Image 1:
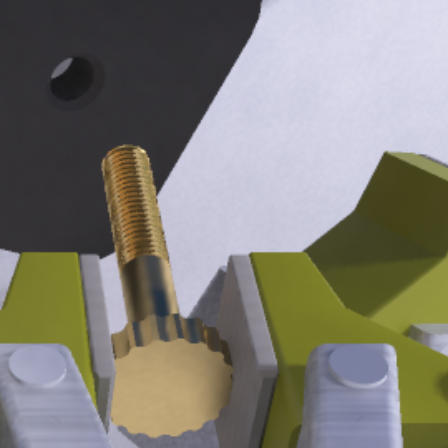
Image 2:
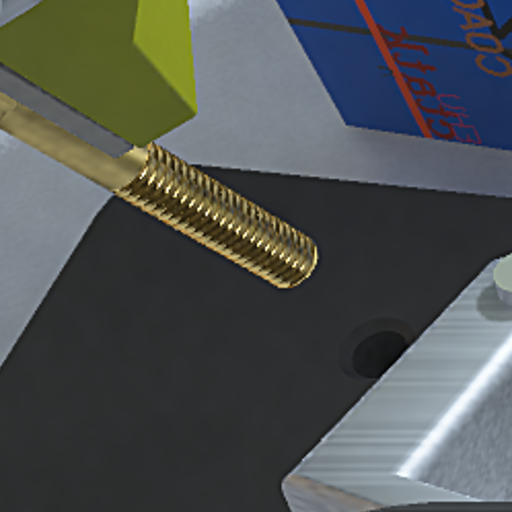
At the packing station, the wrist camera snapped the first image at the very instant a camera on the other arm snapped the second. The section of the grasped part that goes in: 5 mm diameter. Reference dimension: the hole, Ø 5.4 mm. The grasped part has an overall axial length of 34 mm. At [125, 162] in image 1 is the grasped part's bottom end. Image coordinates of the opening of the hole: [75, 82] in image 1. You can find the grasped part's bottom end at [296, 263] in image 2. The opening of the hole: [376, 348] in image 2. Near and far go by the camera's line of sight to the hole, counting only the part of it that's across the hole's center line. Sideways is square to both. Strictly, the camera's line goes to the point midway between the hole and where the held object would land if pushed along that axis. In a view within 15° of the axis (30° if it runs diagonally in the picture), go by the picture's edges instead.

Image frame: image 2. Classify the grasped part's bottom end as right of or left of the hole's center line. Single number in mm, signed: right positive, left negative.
-1.8
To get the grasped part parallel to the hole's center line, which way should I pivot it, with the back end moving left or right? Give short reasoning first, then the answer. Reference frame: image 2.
Tip at [296, 263]
10 mm back along its center line: [206, 210]
If it were straight, that would be at [245, 187]
The difference has a component of 45.7 px left
At about 13.31 px/mm, that's 45.7 / 13.31 = 3.4 mm
Its back end leans asin(3.4 / 10) = 20° that way, so its tip points right
=> Right
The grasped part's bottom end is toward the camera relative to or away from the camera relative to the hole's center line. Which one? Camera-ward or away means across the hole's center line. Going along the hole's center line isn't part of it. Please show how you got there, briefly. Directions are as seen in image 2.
Image 2: tip at [296, 263], hole at [376, 348]
Image 1: tip at [125, 162], hole at [75, 82]
Let g be the gap along the axis, d the offset away from image 2's camera, and s the offset to the right in image 2
s ≈ -1.8 mm
In image 2 it looks 9.6 mm out along the axis: 0.66 g + 0.75 d + 0.01 s = 9.6
In image 1 it looks 9.5 mm out along the axis: 0.61 g - 0.74 d + 0.27 s = 9.5
Solving: g = 15.4 mm, d = -0.8 mm
=> Toward
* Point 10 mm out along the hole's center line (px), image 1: [115, 124]
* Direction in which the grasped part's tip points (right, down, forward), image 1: [0.00, -0.69, 0.73]
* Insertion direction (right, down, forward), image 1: [-0.34, -0.59, 0.73]
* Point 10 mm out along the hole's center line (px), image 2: [335, 284]
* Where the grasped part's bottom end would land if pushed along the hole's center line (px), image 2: [363, 364]
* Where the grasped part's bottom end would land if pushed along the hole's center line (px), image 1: [63, 95]
